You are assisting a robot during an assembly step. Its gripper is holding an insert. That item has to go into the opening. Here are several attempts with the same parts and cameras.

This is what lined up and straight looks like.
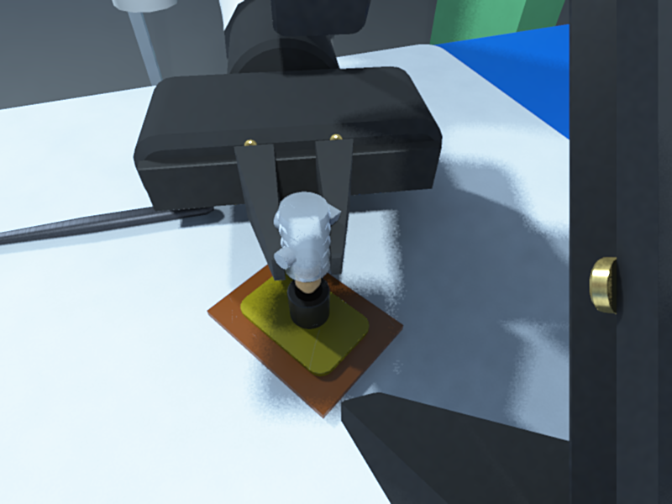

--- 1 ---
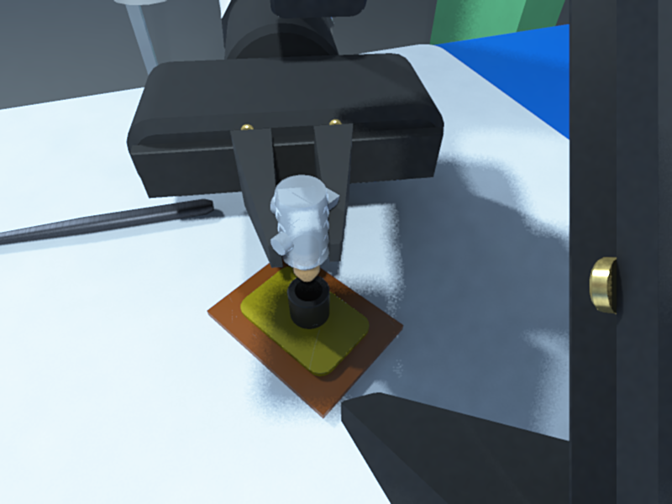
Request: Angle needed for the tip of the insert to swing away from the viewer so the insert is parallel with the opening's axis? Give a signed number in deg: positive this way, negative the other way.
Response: 0.0

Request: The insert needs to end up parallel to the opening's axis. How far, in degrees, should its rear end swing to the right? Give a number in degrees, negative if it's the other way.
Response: 0.6
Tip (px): [307, 275]

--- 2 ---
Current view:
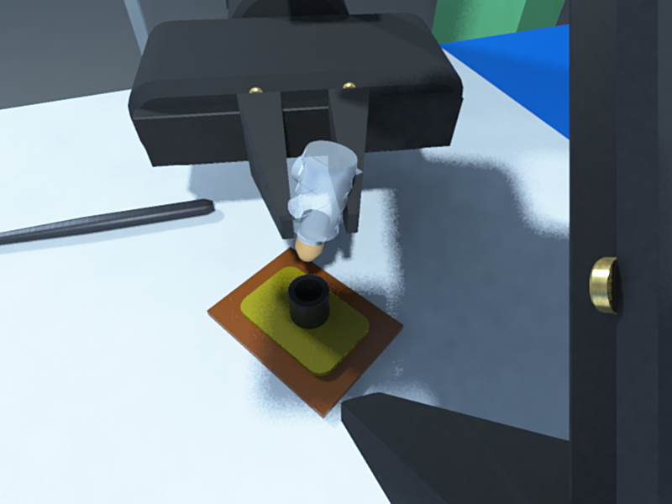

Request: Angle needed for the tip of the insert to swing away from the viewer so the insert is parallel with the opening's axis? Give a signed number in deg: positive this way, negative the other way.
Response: 6.2

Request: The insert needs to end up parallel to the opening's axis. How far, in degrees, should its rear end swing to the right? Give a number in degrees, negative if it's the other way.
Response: -13.0
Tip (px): [306, 256]

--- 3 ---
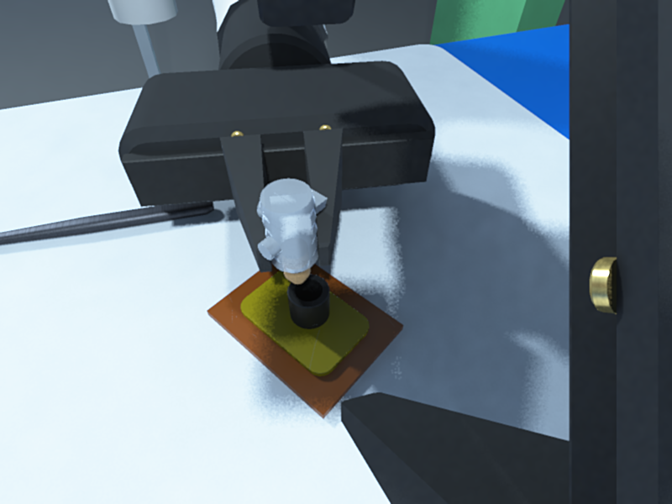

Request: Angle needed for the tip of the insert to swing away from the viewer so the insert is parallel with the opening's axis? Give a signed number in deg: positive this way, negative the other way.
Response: -1.3

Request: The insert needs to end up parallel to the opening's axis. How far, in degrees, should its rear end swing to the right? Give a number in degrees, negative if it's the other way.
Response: 1.9
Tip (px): [298, 278]

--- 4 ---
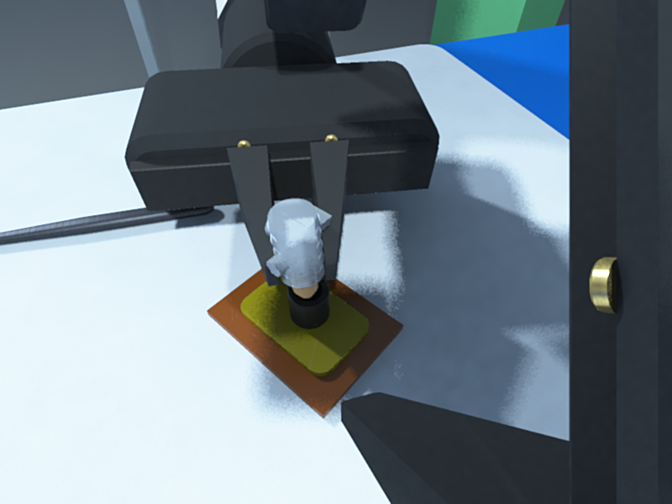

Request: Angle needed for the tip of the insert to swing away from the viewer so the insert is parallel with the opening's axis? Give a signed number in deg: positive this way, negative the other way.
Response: -0.2

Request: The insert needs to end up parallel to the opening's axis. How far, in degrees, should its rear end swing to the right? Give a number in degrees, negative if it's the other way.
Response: 4.1
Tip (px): [306, 292]

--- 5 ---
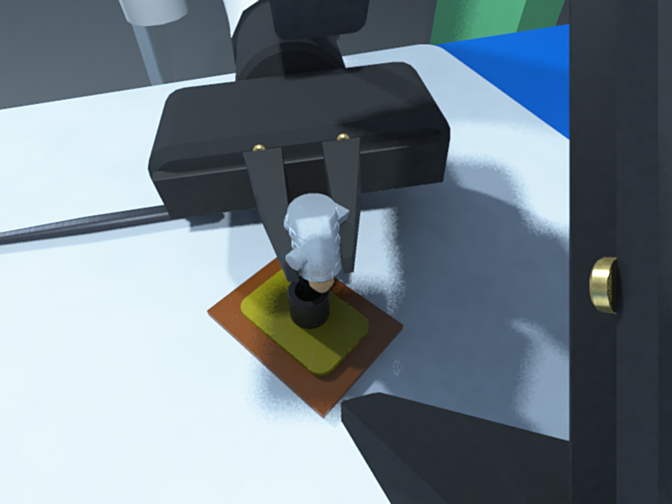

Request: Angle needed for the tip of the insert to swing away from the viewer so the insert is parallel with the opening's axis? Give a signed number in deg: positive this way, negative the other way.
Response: -0.1

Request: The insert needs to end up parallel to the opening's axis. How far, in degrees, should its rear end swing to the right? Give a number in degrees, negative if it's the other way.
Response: 4.2
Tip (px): [322, 287]

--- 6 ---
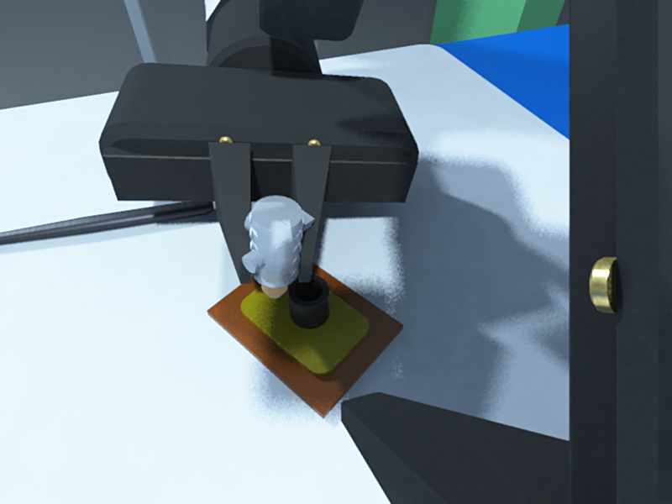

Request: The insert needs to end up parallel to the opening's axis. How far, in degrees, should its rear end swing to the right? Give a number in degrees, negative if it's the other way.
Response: -6.6
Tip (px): [274, 292]

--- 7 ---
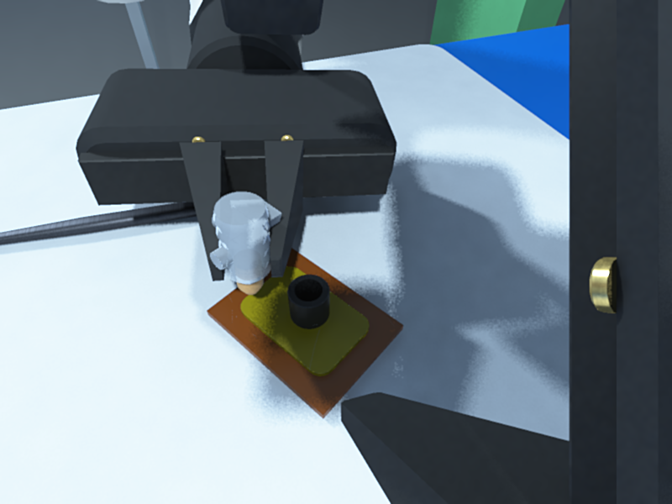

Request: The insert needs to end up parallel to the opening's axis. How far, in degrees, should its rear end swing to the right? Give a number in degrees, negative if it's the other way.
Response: -3.1
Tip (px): [251, 289]
